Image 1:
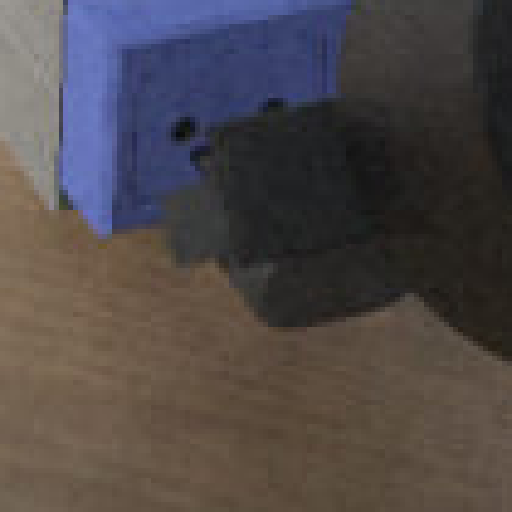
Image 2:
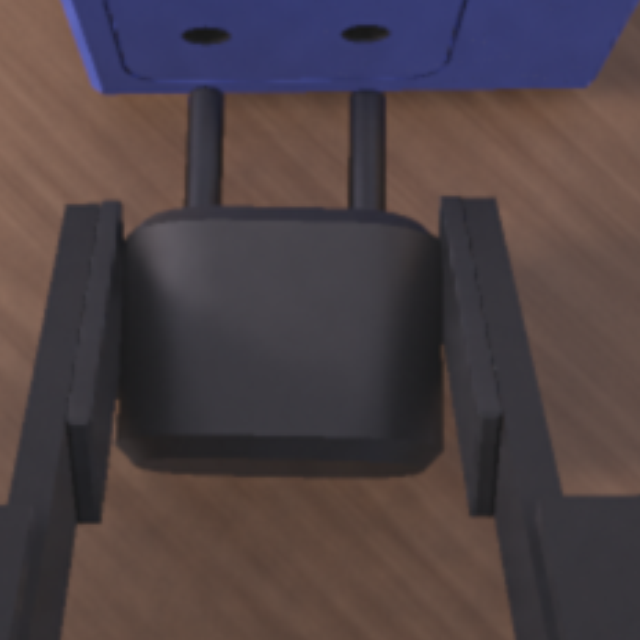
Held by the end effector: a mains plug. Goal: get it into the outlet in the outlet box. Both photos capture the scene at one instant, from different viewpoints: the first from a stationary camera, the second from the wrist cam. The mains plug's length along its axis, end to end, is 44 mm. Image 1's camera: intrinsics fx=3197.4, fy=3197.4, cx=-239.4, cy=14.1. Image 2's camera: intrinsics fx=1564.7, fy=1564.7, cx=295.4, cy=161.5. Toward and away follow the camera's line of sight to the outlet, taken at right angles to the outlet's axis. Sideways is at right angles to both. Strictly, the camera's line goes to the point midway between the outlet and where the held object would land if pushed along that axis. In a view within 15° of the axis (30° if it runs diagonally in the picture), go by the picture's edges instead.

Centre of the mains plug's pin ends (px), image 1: (244, 144)
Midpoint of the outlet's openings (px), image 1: (228, 120)
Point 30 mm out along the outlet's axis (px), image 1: (300, 206)
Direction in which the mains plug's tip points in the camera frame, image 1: [-0.30, -0.51, 0.81]
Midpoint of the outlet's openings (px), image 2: (285, 34)
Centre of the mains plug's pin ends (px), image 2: (287, 92)
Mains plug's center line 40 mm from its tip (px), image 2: (279, 432)
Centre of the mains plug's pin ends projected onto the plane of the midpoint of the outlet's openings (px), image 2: (286, 37)
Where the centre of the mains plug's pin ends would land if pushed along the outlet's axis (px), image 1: (228, 125)
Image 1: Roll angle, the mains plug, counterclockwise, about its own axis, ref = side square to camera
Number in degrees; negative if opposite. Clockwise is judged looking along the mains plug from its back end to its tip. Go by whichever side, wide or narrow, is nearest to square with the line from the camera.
-33.3
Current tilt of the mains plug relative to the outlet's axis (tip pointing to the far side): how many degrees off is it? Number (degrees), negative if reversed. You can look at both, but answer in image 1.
1.4
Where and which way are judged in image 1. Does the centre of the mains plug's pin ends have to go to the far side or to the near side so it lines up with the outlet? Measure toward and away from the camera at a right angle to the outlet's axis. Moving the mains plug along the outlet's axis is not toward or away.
Near side
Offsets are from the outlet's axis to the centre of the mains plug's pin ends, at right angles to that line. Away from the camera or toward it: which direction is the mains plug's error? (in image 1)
Away from the camera.
